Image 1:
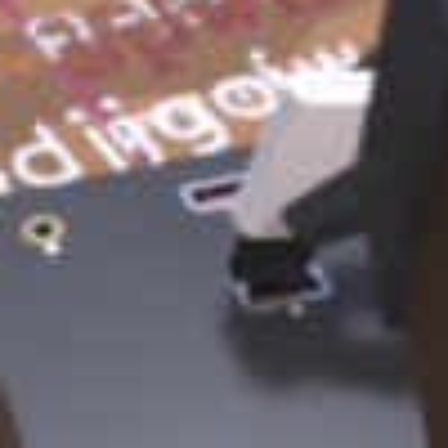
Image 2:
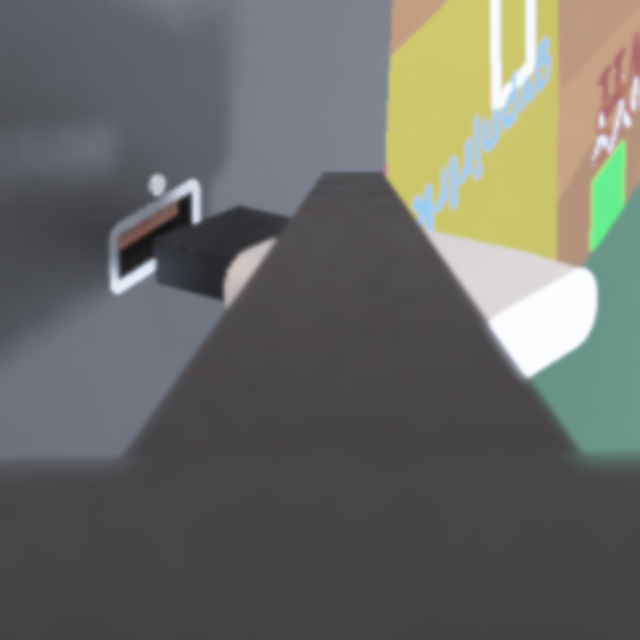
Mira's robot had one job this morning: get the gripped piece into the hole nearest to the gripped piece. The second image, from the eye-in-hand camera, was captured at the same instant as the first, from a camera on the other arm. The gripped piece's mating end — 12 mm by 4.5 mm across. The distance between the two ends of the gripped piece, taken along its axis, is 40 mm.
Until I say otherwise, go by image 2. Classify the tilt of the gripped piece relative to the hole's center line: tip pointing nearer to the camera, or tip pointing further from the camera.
Further
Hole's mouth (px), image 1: (283, 288)
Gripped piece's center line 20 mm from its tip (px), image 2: (356, 283)
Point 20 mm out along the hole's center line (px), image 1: (293, 192)
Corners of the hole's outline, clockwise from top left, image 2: (116, 235), (192, 189), (192, 233), (117, 282)
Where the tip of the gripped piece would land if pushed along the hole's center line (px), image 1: (264, 287)
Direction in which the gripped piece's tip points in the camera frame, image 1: [-0.21, 0.75, 0.63]
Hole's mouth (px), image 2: (156, 234)
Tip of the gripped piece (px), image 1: (265, 273)
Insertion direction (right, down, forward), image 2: [-0.89, -0.21, 0.40]

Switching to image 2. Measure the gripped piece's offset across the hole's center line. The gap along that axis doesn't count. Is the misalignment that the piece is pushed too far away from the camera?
Yes

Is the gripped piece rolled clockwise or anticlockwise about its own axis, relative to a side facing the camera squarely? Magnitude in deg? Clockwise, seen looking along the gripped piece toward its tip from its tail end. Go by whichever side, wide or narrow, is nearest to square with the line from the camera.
Anticlockwise, 27°
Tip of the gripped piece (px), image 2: (197, 242)
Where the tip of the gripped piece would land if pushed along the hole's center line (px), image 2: (173, 235)
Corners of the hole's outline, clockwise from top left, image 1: (242, 286), (312, 270), (325, 290), (253, 306)
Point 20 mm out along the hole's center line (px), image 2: (338, 286)

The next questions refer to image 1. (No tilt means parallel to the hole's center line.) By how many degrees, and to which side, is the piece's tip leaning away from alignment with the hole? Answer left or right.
13 degrees, left

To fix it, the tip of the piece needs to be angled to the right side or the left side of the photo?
It needs to be angled to the right side.

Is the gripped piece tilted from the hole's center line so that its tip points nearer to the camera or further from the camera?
Further

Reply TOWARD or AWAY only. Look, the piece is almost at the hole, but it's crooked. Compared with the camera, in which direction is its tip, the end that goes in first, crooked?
AWAY
